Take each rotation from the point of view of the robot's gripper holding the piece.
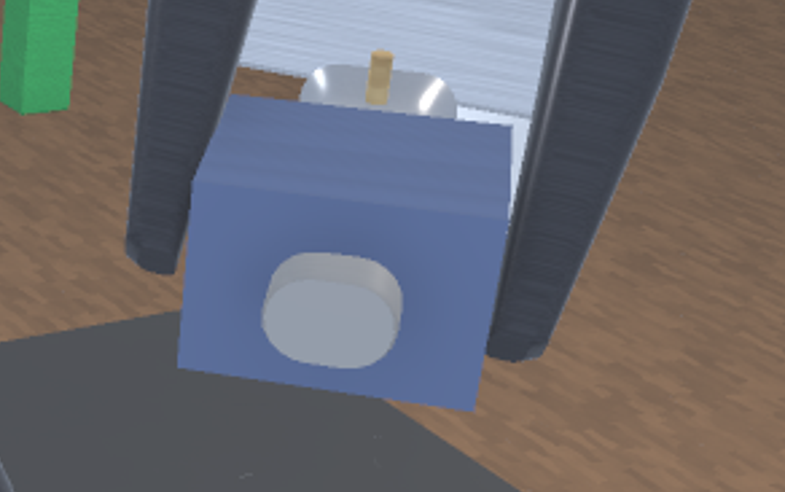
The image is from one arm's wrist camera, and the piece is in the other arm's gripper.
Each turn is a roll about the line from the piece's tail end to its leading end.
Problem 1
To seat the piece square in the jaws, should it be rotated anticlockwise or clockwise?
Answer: Anticlockwise
